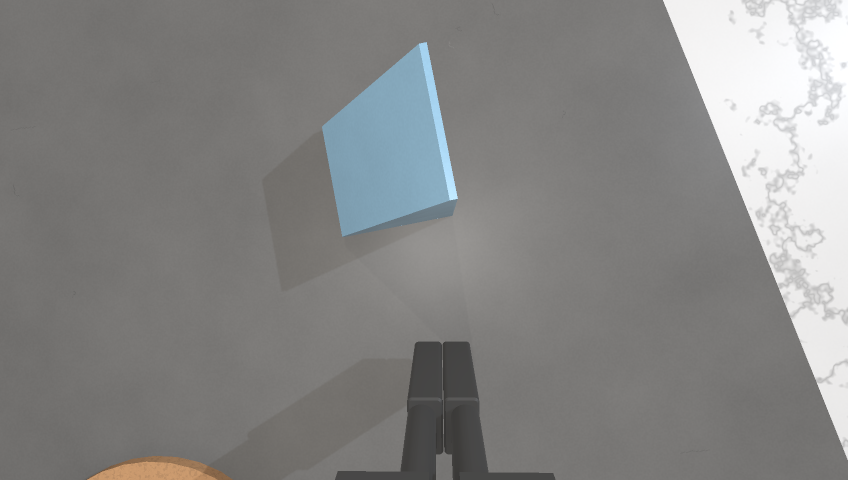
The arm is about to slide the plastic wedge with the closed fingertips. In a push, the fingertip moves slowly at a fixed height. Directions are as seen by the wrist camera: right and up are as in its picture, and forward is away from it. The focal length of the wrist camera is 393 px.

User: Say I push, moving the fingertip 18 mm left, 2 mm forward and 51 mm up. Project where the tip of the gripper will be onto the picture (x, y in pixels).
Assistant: [387, 206]

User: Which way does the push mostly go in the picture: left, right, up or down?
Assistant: up

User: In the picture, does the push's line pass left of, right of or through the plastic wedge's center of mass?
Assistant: Left of it

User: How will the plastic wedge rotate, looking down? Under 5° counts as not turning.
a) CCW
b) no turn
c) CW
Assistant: c
